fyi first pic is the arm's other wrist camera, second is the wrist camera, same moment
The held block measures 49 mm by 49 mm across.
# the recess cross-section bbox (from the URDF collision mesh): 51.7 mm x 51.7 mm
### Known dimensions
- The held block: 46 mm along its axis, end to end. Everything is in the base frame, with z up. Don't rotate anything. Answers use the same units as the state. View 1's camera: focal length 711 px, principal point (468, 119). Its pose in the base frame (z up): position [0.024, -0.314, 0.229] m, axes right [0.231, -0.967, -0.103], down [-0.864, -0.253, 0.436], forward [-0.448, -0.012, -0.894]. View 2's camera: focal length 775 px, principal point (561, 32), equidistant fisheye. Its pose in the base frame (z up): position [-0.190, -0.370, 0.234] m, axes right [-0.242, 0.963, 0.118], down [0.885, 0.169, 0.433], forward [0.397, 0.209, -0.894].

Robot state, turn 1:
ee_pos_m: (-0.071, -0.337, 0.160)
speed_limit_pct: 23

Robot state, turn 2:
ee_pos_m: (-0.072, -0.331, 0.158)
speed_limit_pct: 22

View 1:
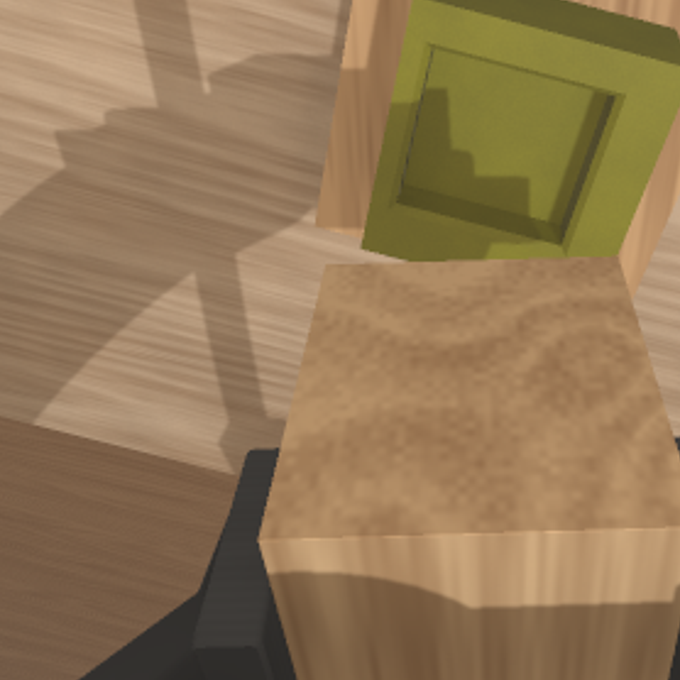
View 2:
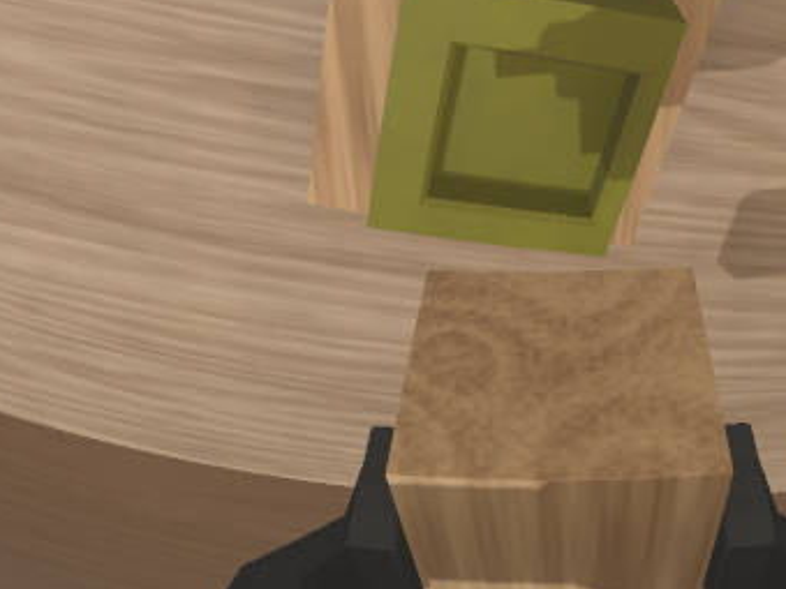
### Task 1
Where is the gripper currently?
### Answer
(-0.072, -0.331, 0.158)
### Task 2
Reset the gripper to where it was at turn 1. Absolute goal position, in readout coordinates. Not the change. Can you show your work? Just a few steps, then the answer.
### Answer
Now at (-0.072, -0.331, 0.158)
Move by (0.001, -0.006, 0.002)
x: -0.072 + 0.001 = -0.071
y: -0.331 - 0.006 = -0.337
z: 0.158 + 0.002 = 0.160
=> (-0.071, -0.337, 0.160)
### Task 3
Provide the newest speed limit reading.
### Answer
22%
